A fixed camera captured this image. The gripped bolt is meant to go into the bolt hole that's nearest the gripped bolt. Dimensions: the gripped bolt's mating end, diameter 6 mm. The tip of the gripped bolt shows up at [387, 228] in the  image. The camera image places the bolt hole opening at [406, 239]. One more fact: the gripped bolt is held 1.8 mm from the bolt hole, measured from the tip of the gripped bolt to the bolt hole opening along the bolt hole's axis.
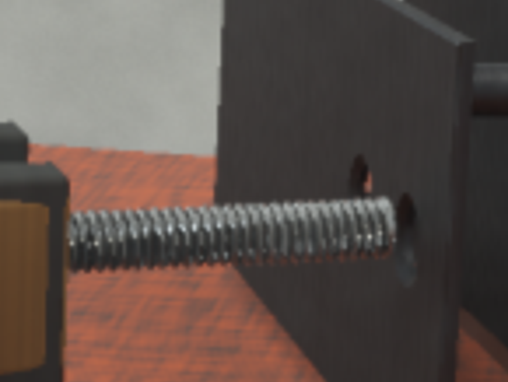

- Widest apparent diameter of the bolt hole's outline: 71 px
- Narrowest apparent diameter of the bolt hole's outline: 20 px
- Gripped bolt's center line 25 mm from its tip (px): [131, 239]
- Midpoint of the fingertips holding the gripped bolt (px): [39, 250]
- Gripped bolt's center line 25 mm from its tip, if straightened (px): [127, 233]
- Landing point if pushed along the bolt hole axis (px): [405, 227]
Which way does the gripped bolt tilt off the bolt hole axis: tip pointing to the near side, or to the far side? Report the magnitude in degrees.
Far side, 4°
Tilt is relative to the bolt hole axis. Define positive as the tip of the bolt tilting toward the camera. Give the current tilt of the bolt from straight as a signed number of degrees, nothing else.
-4
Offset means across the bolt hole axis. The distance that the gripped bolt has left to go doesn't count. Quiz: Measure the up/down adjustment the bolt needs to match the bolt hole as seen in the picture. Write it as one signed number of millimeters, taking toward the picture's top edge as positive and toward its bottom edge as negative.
-1.2 mm
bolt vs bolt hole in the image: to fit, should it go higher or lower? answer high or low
low
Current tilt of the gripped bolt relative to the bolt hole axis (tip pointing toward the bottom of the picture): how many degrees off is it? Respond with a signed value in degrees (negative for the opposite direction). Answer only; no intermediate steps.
-1
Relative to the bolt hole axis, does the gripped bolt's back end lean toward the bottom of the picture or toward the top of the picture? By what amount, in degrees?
Down, 1°
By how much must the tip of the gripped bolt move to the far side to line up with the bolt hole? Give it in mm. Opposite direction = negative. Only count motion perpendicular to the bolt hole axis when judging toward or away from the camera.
0.0
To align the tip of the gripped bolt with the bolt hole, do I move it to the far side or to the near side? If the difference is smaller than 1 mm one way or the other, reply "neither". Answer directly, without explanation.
neither
